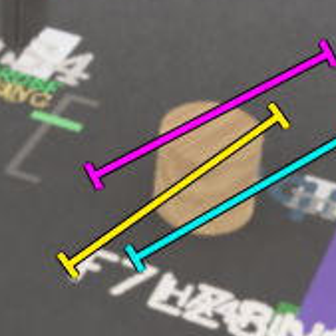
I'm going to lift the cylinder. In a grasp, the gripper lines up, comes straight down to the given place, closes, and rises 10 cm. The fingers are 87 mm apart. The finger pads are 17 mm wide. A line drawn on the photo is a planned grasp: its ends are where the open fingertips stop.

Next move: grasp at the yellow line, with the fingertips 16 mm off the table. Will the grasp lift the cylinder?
Yes.
